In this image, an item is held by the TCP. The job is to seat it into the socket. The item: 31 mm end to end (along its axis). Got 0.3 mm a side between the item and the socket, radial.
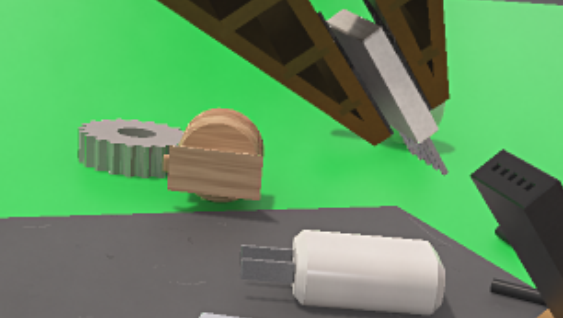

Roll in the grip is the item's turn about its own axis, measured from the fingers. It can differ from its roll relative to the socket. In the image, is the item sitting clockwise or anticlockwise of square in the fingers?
anticlockwise
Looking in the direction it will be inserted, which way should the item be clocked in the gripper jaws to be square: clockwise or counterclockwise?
Clockwise
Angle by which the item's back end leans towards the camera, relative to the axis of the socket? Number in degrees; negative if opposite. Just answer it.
0
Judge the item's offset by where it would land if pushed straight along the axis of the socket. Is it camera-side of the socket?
Yes.
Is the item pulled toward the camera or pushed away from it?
pulled
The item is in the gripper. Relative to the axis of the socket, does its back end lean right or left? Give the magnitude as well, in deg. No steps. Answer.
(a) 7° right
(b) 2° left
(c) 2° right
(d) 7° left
c
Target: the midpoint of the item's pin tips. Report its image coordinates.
(429, 163)
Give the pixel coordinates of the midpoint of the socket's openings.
(512, 176)
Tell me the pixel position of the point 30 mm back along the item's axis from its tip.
(355, 28)
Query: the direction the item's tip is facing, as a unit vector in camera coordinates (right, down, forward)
[0.45, 0.67, 0.59]
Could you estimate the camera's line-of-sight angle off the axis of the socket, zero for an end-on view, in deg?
60°
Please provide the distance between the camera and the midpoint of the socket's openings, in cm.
24.8 cm
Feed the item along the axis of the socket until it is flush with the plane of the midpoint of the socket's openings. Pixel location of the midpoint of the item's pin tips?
(467, 225)
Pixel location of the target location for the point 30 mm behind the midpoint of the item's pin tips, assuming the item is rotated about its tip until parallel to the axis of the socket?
(349, 32)
